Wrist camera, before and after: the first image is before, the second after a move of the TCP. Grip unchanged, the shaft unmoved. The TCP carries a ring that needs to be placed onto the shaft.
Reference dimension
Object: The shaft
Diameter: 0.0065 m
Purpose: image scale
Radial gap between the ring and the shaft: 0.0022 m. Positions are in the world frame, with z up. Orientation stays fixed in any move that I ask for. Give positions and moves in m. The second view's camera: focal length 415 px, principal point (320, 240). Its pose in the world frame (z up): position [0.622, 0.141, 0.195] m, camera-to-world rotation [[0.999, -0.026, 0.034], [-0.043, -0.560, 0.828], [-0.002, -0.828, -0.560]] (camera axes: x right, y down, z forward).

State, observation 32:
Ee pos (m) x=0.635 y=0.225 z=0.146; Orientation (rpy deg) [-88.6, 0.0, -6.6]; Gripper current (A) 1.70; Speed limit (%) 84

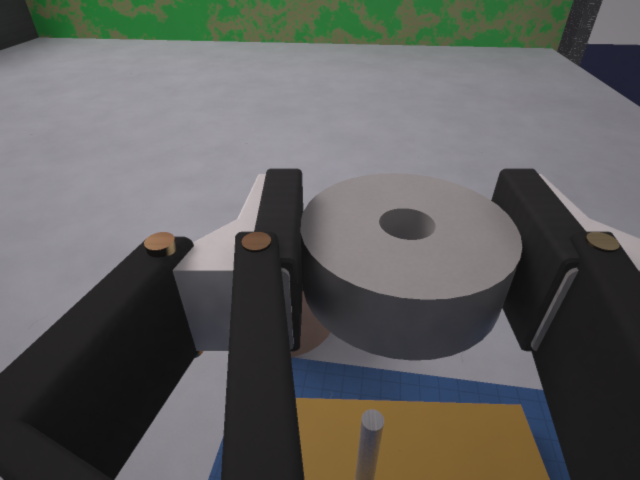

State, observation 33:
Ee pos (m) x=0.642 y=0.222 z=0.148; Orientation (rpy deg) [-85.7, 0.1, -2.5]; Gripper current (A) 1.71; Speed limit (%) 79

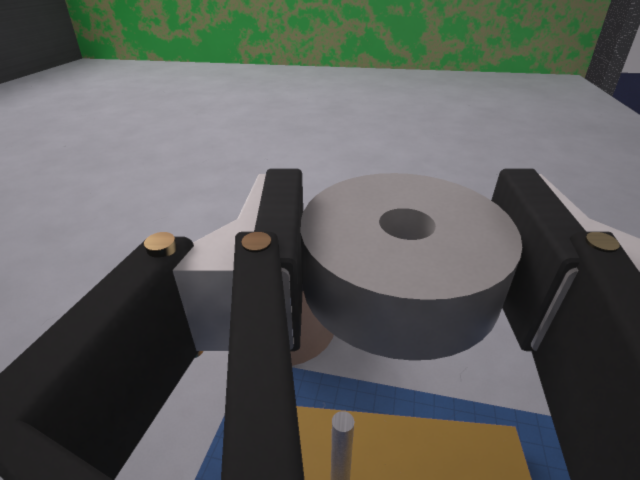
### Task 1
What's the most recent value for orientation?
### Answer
[-85.7, 0.1, -2.5]
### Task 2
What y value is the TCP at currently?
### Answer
0.222
